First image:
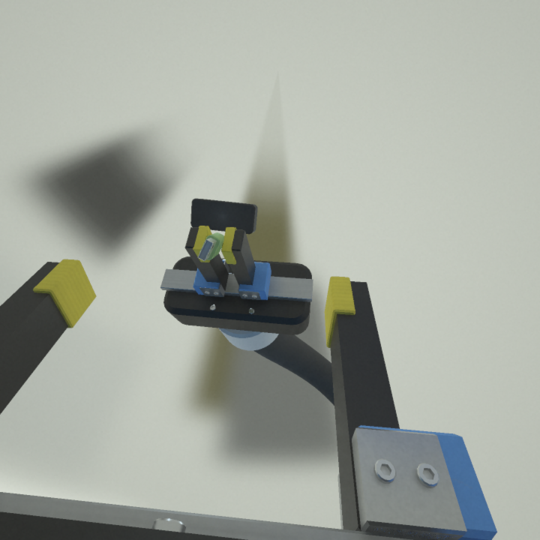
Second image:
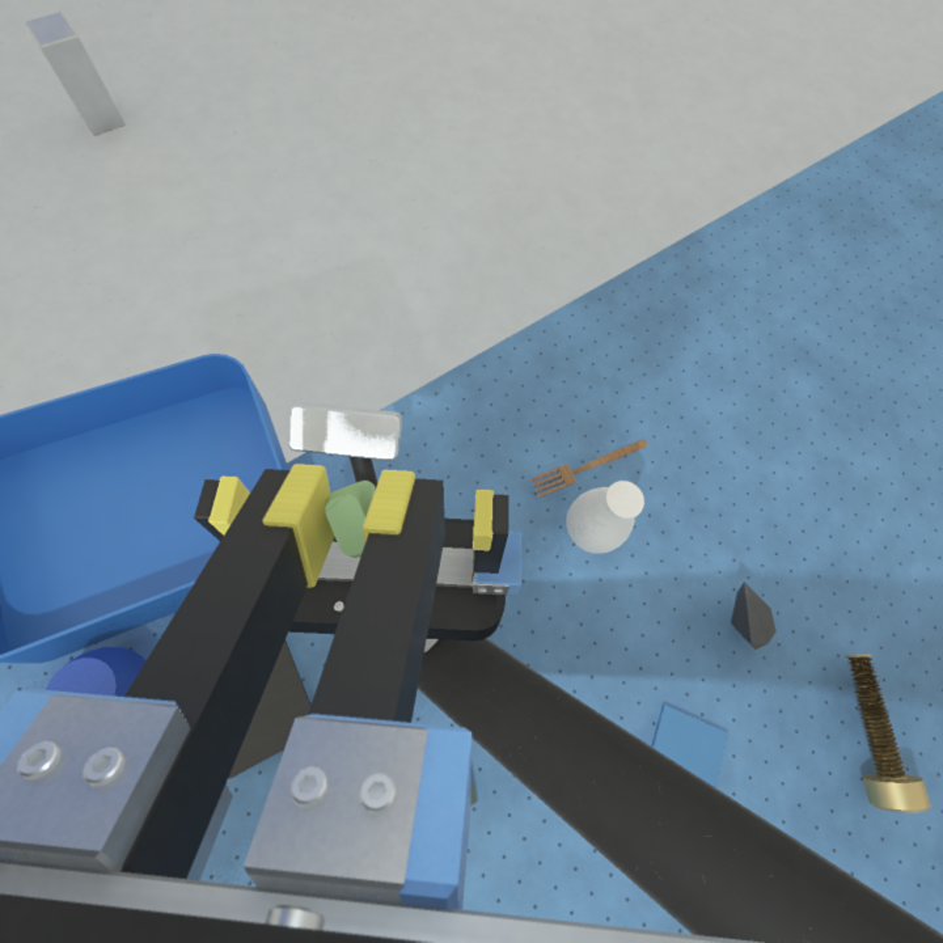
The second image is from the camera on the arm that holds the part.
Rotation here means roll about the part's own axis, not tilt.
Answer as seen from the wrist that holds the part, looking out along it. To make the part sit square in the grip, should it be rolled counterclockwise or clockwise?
Clockwise
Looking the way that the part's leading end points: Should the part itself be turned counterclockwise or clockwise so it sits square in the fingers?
Clockwise
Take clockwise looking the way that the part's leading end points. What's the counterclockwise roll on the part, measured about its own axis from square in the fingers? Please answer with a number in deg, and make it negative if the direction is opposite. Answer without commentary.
25
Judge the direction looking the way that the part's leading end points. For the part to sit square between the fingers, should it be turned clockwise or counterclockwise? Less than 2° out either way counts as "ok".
Clockwise
